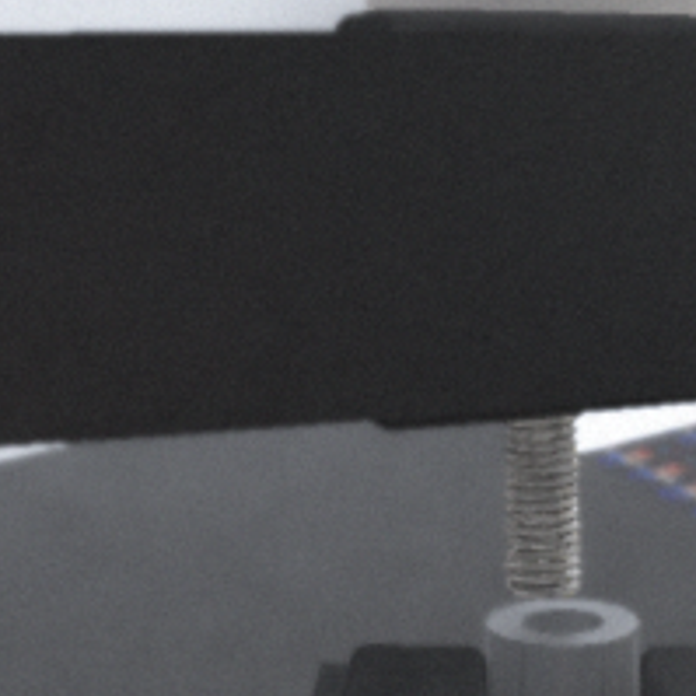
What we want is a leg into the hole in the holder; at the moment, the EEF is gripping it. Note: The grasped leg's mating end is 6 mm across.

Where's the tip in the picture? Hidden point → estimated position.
(542, 589)
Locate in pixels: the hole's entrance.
(562, 621)
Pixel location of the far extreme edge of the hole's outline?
(562, 608)
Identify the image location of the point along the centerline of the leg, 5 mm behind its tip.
(542, 528)
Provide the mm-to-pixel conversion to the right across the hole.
12.8
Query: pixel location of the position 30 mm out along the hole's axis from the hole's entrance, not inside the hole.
(563, 236)
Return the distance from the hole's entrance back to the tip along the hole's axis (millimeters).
1.9
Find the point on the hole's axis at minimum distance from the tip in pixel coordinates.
(562, 598)
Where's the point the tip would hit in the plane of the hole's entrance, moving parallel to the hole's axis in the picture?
(542, 611)
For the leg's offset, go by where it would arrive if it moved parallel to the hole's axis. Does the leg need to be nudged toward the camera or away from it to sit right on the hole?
Toward it
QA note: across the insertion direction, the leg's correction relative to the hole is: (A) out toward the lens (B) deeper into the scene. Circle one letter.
A
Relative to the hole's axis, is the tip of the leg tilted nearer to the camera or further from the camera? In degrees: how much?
0 degrees
